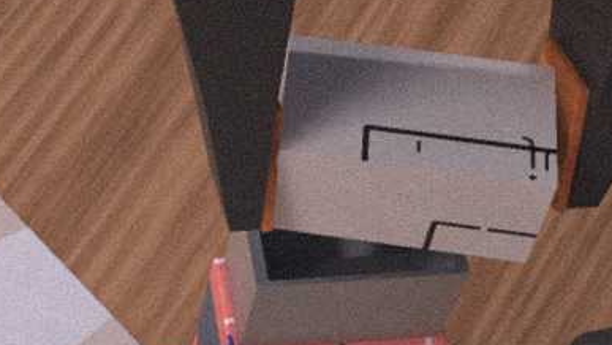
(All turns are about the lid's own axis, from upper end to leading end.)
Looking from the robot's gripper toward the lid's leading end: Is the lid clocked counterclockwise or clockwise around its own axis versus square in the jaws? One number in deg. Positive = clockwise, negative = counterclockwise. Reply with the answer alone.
14.6
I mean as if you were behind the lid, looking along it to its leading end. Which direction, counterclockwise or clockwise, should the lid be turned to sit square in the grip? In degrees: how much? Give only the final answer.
counterclockwise, 14.6°
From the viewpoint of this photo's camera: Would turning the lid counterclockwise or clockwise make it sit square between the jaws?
counterclockwise
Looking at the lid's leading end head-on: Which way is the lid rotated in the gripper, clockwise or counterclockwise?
counterclockwise
